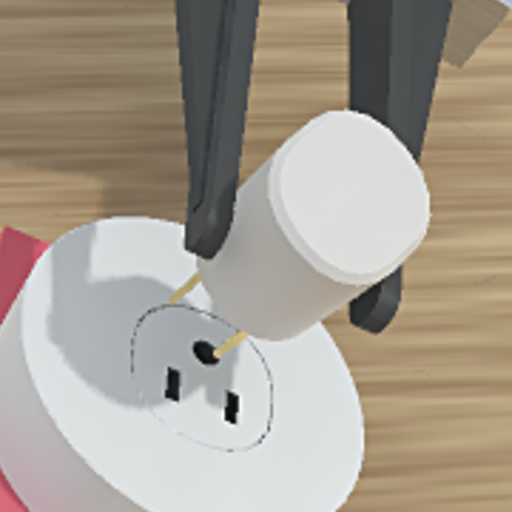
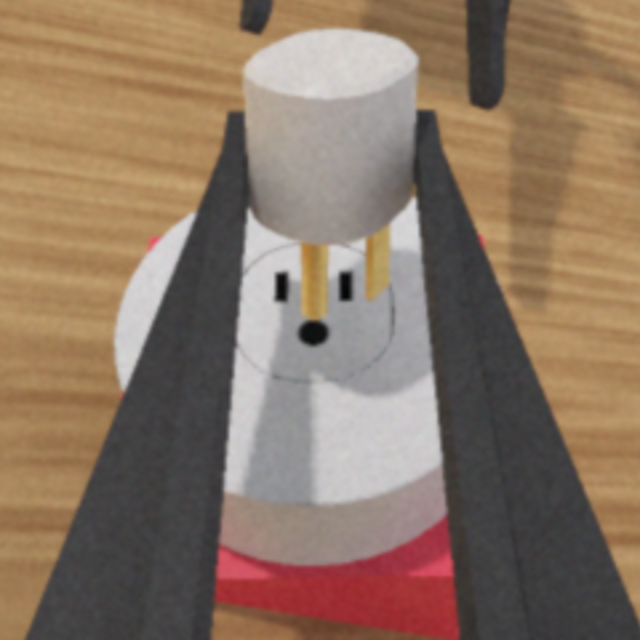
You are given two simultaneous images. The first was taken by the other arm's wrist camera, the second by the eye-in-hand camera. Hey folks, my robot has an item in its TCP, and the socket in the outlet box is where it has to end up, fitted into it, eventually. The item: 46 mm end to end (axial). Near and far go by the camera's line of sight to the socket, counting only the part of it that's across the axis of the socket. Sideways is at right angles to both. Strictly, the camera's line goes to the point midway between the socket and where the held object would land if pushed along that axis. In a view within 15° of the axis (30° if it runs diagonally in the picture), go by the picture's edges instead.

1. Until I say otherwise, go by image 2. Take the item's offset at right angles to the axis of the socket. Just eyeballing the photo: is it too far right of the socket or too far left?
It's too far right.
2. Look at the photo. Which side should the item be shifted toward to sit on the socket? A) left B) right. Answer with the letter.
A
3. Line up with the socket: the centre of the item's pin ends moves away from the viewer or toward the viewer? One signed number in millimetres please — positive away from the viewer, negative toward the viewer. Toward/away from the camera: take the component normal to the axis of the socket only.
7
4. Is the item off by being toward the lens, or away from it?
Toward the lens, 7 mm.
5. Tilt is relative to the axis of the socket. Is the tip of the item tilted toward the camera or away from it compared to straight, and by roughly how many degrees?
Toward the camera, 18°
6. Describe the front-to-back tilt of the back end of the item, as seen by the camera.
Leaning away from the camera
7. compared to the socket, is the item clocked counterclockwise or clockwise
clockwise
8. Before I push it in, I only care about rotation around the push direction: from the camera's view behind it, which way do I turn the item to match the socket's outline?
Counterclockwise
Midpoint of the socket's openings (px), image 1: [204, 375]
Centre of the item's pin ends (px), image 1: [220, 305]
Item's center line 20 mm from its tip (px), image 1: [272, 262]
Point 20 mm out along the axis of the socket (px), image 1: [257, 312]
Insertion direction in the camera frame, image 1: [-0.46, 0.46, 0.76]
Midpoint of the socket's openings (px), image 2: [313, 307]
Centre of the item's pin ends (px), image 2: [332, 296]
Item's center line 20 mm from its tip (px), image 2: [332, 198]
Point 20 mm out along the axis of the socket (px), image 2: [311, 238]
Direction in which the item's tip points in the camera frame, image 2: [0.00, 0.92, 0.39]
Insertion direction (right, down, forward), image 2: [-0.01, 0.75, 0.66]
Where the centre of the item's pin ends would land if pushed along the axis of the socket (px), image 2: [332, 336]
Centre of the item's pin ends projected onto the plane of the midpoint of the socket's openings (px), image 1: [190, 343]
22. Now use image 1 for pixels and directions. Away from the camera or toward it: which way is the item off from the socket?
away
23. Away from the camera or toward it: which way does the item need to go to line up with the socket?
toward
